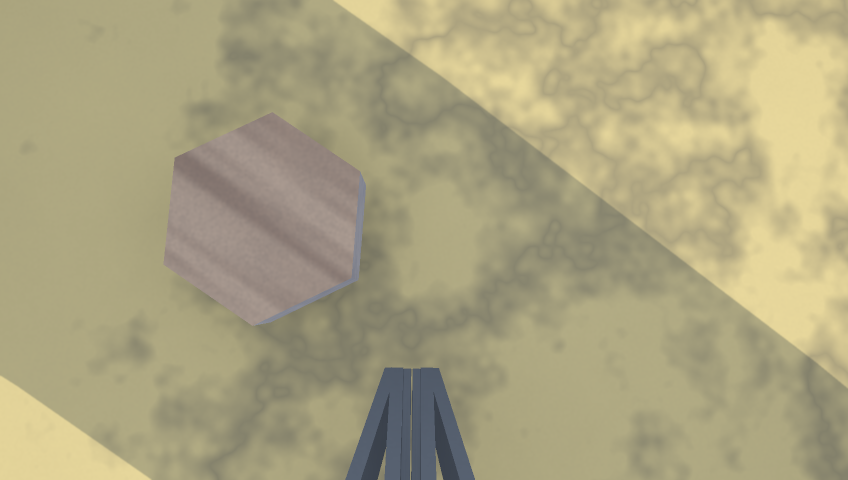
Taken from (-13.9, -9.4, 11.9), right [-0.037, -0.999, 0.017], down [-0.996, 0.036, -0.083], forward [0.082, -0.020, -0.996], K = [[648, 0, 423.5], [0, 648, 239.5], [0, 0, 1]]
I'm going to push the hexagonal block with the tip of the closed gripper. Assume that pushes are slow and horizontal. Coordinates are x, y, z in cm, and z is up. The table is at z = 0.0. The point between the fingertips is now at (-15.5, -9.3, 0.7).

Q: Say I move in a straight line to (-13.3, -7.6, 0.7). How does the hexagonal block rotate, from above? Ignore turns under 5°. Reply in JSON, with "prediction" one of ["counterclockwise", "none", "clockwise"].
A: {"prediction": "none"}
